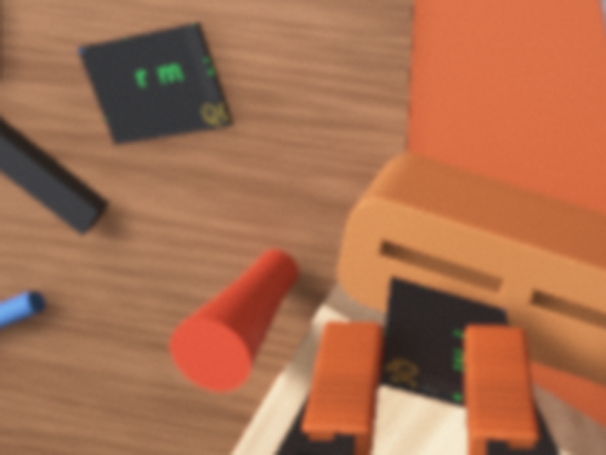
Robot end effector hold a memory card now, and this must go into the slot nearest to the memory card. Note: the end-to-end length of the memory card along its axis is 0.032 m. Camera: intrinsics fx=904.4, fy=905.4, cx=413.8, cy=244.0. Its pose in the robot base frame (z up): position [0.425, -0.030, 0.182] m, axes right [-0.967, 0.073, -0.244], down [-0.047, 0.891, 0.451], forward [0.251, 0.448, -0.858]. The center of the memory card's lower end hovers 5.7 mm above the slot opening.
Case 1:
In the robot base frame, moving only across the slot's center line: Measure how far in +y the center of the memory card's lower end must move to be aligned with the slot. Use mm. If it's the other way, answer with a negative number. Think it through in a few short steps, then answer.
Move right ≈ -3.5 mm, along [-0.91, 0.41, 0.00]
Move away from the camera ≈ -1.7 mm, along [0.41, 0.91, 0.00]
y: -3.5 × 0.41 + -1.7 × 0.91 = -3.0 mm
Answer: -3.0
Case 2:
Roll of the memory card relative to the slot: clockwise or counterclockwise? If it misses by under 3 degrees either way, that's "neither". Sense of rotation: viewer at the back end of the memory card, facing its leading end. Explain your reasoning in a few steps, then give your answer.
Across its leading end, its midline runs from [390, 278] to [504, 312]
Matched to the slot, that would run from [388, 283] to [506, 307]
So it's rolled about 5° clockwise
Answer: Clockwise
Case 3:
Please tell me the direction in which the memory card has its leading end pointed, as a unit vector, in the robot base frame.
[0.21, -0.05, -0.98]
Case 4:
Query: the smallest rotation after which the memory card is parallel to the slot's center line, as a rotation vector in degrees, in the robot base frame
[3, 12, 0]
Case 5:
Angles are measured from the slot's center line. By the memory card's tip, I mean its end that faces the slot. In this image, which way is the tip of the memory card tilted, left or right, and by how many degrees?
Left, 12 degrees
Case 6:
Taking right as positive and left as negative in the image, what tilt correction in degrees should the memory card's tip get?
12°
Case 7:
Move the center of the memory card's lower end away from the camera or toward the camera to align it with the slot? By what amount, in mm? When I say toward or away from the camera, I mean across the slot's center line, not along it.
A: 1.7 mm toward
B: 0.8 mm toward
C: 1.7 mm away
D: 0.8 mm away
A
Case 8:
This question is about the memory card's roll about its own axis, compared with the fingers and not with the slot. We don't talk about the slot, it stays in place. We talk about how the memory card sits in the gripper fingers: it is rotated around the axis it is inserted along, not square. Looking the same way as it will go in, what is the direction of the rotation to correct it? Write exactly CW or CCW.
CCW
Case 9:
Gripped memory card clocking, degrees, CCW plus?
-17°
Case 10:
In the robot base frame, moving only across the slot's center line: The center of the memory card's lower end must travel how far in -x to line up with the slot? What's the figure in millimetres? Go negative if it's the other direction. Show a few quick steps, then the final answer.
Move right ≈ -3.5 mm, along [-0.91, 0.41, 0.00]
Move away from the camera ≈ -1.7 mm, along [0.41, 0.91, 0.00]
x: -3.5 × -0.91 + -1.7 × 0.41 = 2.5 mm
Answer: -2.5
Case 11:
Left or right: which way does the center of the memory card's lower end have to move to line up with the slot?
Left
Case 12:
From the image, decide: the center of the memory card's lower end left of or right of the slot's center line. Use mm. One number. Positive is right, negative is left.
3.5
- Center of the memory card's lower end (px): [448, 295]
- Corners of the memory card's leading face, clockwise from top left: [391, 274], [506, 308], [503, 316], [388, 283]
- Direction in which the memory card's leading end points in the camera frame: [0.03, -0.50, 0.87]
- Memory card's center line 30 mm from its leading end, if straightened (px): [410, 384]
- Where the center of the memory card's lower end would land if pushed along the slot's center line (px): [454, 281]
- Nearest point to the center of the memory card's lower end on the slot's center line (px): [434, 281]
